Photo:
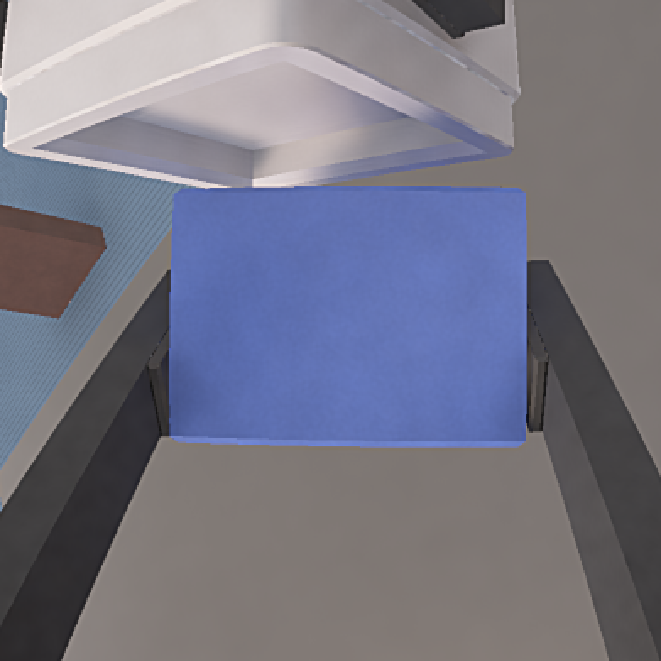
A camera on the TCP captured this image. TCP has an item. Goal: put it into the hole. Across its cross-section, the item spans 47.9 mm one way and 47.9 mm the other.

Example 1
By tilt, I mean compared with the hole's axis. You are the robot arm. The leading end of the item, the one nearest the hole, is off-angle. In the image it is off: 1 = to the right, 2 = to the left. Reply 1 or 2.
1
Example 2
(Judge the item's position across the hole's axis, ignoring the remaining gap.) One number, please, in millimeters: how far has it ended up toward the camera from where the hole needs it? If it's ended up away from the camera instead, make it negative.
-5.7 mm
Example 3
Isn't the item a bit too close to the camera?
No
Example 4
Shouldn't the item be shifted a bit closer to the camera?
Yes
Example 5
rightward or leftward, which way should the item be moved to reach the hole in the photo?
leftward
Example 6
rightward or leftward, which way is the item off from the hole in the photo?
rightward
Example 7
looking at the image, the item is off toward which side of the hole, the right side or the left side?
the right side
